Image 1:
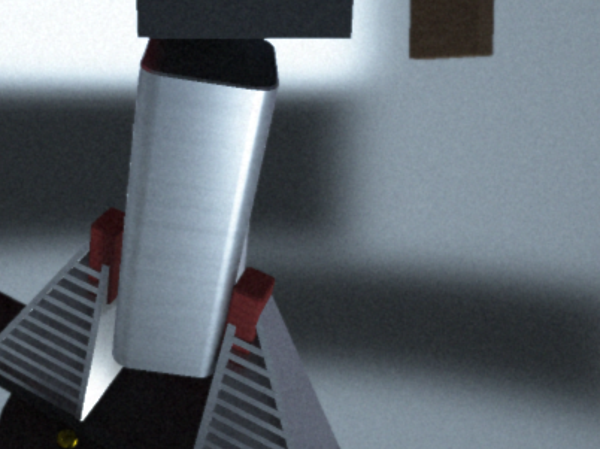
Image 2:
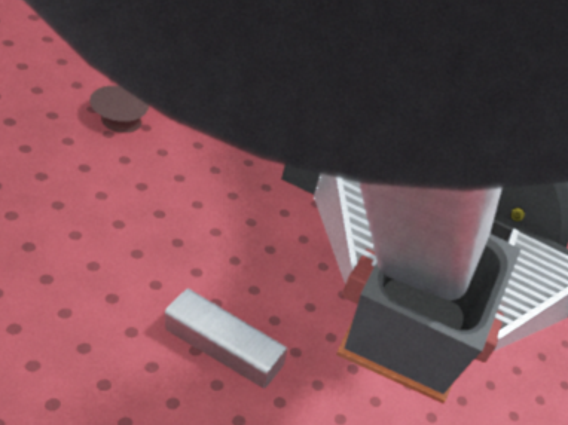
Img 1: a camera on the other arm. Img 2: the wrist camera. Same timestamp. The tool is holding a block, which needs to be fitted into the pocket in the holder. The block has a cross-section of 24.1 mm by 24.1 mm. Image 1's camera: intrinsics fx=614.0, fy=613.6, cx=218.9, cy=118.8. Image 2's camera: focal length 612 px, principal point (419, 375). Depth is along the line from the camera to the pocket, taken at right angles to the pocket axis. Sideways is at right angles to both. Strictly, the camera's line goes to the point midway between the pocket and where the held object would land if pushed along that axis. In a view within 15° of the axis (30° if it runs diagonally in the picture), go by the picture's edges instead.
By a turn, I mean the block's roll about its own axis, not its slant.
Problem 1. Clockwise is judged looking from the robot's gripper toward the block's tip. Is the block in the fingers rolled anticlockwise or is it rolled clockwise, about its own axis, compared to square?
Clockwise

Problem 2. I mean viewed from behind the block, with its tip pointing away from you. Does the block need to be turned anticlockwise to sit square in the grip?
Yes
